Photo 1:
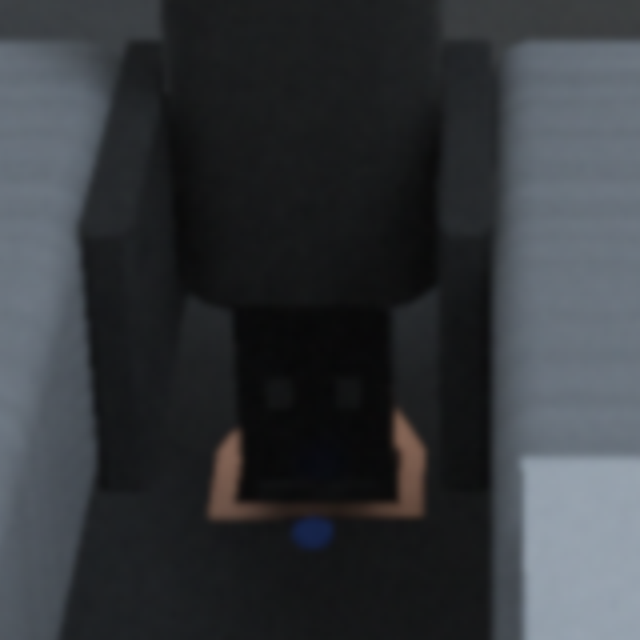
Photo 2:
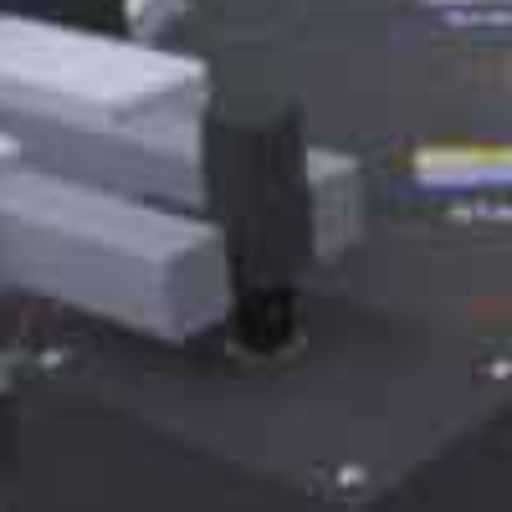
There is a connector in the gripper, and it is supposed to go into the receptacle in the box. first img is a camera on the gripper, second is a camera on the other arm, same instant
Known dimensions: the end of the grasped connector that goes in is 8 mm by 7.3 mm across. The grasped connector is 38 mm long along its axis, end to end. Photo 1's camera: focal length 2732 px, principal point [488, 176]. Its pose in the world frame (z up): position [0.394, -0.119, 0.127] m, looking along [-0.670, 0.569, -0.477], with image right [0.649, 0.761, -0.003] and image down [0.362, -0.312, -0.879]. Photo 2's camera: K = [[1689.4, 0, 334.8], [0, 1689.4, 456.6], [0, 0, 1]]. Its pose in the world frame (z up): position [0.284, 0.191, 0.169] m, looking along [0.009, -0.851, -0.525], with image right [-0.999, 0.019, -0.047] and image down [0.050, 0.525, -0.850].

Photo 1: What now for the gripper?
It's lined up and straight, so slide it straight in.
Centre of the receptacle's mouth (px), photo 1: [320, 461]
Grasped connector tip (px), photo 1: [320, 444]
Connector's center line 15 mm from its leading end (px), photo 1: [312, 199]
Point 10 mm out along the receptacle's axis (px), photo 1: [314, 301]
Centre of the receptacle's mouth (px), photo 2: [268, 343]
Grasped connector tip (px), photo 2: [267, 337]
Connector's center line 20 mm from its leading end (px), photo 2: [258, 220]
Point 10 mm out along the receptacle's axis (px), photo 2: [263, 286]
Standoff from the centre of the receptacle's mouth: 0.0010 m
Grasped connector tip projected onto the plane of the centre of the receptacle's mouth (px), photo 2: [268, 343]
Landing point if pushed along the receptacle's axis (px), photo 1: [321, 461]
